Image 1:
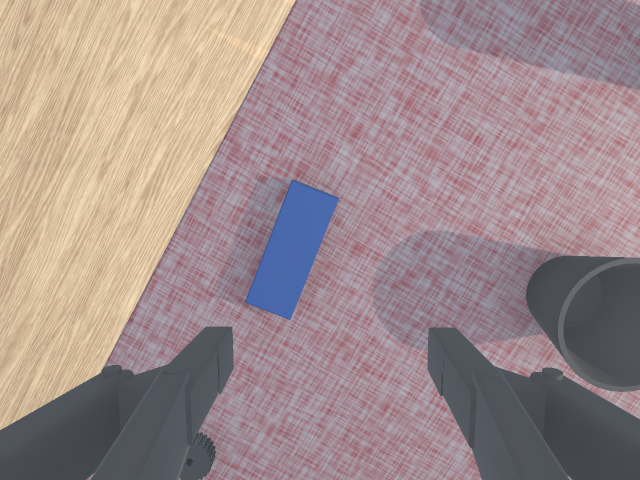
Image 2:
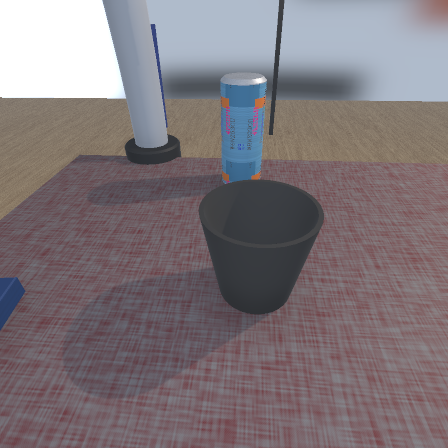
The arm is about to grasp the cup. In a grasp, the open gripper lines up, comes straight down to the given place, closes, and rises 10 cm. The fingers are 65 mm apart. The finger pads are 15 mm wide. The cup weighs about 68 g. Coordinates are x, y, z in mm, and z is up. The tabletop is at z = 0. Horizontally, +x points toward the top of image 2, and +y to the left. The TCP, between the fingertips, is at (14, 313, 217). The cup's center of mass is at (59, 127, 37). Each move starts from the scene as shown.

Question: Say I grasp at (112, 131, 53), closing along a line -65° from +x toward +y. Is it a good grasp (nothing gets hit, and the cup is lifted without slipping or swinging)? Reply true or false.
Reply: false

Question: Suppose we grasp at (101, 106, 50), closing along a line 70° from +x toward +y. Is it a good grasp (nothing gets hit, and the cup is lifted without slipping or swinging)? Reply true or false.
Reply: false
